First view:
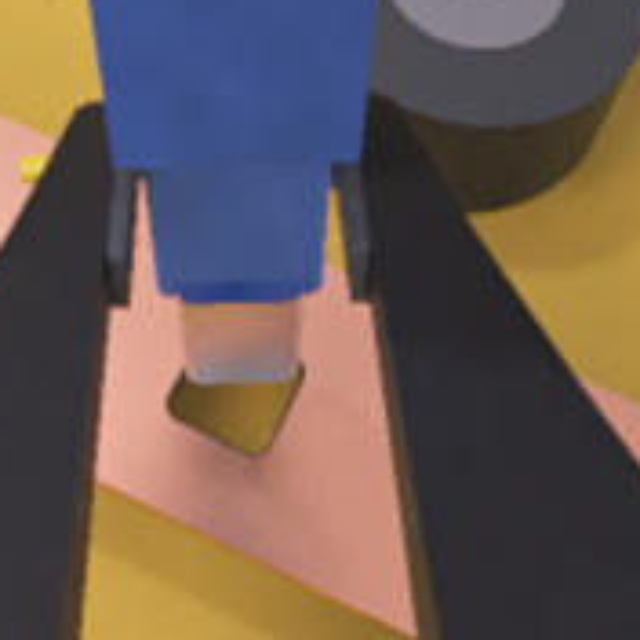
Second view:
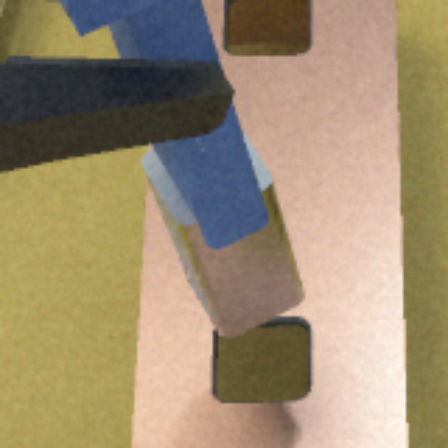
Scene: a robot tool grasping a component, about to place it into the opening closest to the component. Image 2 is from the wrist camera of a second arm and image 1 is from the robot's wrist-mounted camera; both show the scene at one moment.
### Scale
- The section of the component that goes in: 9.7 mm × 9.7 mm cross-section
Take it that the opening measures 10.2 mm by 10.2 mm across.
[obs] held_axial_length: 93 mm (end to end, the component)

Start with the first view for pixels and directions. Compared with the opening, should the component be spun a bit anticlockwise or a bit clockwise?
clockwise

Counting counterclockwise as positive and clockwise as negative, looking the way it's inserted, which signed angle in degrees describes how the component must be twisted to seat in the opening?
-27.1°

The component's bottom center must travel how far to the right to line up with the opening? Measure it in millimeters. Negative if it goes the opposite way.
0

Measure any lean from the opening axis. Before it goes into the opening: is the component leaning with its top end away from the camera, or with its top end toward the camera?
toward

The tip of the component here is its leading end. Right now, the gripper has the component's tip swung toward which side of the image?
Right

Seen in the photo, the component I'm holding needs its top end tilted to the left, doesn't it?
No
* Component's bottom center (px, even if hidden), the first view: (240, 330)
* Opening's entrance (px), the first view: (235, 387)
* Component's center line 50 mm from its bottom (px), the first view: (232, 15)
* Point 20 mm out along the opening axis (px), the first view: (246, 300)
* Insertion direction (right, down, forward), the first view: [-0.04, 0.48, 0.88]
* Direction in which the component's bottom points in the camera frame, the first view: [0.01, 0.43, 0.90]
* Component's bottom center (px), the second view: (246, 289)
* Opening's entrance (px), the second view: (261, 359)
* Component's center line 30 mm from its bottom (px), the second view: (177, 84)
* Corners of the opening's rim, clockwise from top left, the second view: (216, 321), (308, 318), (308, 398), (214, 400)
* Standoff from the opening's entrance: 13 mm
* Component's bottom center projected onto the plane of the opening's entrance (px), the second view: (262, 357)
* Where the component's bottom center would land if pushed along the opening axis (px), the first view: (234, 386)

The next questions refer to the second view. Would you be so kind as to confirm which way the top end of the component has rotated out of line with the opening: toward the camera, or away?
Away
